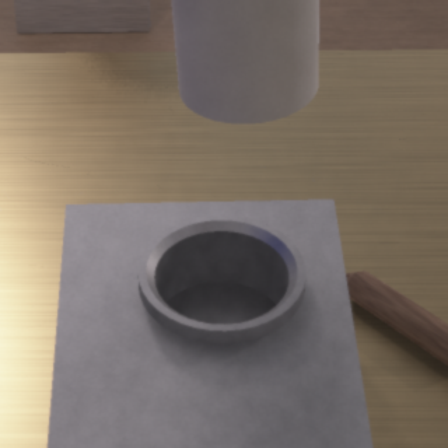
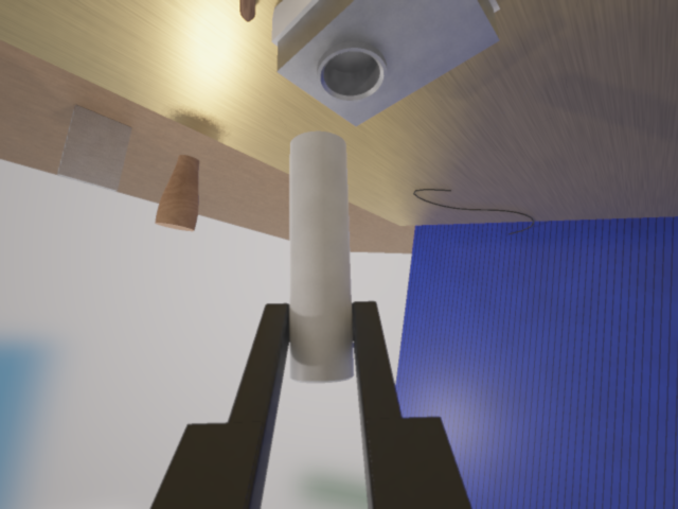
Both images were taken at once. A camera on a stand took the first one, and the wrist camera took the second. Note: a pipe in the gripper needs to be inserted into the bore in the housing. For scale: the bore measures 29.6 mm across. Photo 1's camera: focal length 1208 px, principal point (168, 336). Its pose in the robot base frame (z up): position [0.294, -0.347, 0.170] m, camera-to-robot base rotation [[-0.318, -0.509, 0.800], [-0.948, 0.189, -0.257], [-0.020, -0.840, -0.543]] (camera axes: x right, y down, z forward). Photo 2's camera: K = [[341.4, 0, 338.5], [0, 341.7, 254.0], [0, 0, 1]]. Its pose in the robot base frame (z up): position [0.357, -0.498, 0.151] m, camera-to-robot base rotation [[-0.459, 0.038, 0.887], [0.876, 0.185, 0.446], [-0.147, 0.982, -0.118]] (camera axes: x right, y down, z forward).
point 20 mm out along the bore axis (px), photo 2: (353, 110)
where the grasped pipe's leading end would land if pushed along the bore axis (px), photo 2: (317, 91)
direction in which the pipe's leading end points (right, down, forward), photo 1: [0.08, 0.73, 0.68]
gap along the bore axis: 34 mm
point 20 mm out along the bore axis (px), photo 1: (223, 199)

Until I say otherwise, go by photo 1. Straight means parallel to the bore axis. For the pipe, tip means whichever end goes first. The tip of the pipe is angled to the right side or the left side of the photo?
It is angled to the right side.

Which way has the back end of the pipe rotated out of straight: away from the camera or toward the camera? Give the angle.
Away from the camera, 3°

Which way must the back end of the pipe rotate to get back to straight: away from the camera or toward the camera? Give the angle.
Toward the camera, 3°
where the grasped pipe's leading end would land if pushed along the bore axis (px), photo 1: (244, 210)
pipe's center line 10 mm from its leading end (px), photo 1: (246, 42)

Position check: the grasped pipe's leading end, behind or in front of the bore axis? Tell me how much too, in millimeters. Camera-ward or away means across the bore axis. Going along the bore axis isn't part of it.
20 mm behind
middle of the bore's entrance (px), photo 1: (221, 270)
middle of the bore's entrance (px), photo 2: (351, 78)
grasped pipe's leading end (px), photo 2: (318, 146)
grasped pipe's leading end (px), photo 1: (248, 85)
